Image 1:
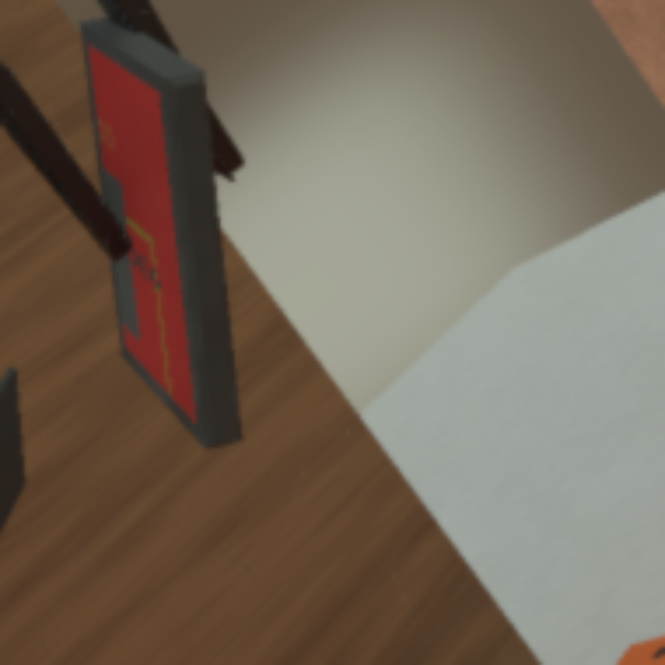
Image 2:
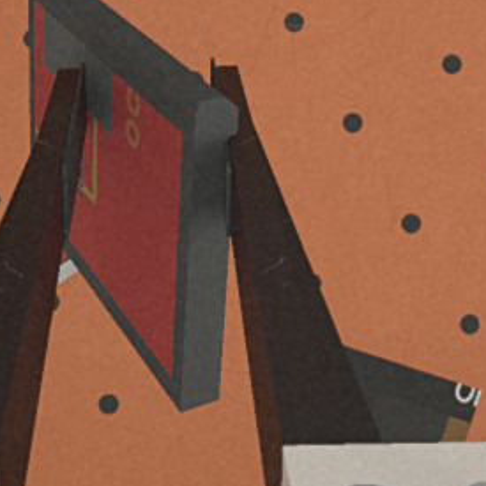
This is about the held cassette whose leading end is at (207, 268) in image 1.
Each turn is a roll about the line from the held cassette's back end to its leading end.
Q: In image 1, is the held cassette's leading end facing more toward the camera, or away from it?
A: Toward
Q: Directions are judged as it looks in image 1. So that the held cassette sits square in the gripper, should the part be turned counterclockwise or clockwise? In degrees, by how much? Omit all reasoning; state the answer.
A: Counterclockwise, 26°
